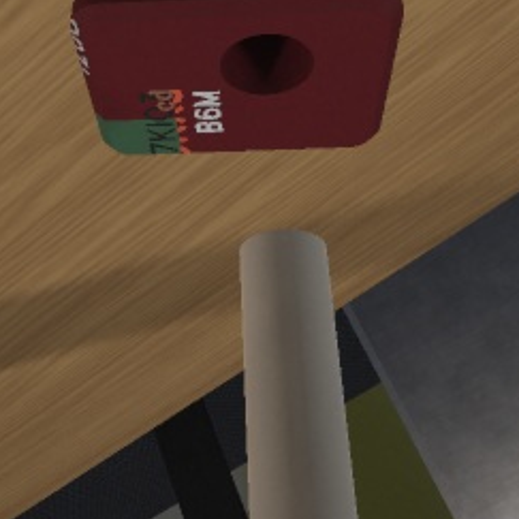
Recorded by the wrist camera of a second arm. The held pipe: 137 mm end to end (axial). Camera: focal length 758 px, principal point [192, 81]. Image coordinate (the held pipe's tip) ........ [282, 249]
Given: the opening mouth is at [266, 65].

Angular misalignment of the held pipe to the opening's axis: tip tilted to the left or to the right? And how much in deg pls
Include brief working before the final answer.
Tip at [282, 249]
20 mm back along its center line: [298, 456]
If it were straight, that would be at [298, 456]
The difference has a component of 0.0 px to the left
At about 11.36 px/mm, that's 0.0 / 11.36 = 0.0 mm
Its rear end leans asin(0.0 / 20) = 0° that way
Answer: 0 deg
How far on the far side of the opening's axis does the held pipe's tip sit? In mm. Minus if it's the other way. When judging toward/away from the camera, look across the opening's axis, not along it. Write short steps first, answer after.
Tip at [282, 249], opening at [266, 65]
Gap along the axis ≈ 23.4 mm
Pushed straight in, it lands at [269, 77]
Its miss has a component of 11.6 px further from the camera
Scale that way ≈ 5.15 px/mm
Offset = 11.6 / 5.15 = 2.3 mm
Answer: 2.3
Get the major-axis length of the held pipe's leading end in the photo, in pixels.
86 px
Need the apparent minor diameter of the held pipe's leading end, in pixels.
39 px
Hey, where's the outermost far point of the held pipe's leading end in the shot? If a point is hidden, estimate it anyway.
[284, 268]
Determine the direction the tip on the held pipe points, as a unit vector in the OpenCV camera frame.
[0.01, -0.78, 0.63]
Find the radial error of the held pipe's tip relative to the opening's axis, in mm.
2.3 mm
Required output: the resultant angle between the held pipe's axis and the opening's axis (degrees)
0 deg
